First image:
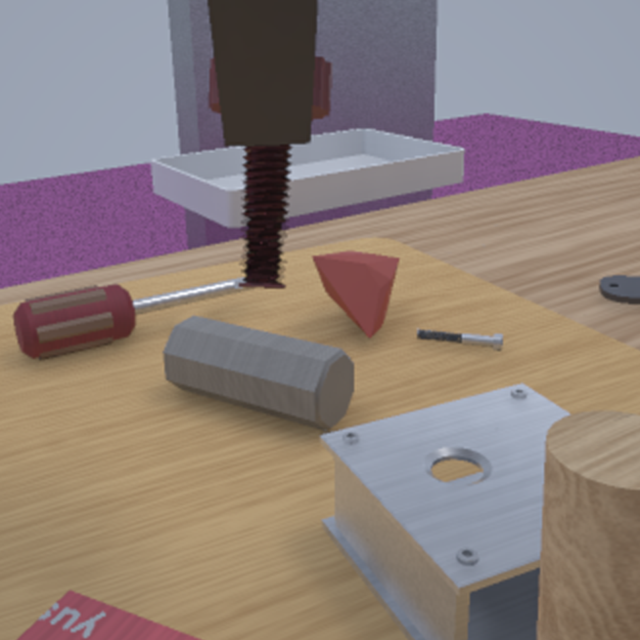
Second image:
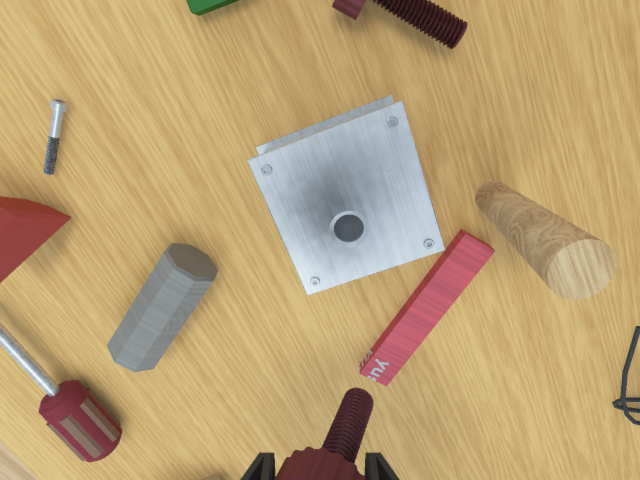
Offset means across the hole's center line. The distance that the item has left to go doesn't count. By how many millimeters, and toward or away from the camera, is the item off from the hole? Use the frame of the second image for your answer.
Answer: 41 mm away from the camera.
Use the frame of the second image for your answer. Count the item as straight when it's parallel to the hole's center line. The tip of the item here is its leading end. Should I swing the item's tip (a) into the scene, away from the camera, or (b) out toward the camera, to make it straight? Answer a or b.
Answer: b
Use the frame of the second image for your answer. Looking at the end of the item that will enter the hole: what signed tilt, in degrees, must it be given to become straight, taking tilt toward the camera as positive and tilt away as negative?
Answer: 8°
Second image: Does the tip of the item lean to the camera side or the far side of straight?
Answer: It leans to the far side, by 8°.
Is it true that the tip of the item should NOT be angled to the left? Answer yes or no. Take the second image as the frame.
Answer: no
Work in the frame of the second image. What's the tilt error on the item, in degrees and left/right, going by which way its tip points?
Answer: 18° right
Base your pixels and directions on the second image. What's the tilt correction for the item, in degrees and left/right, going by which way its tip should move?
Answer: 18° left
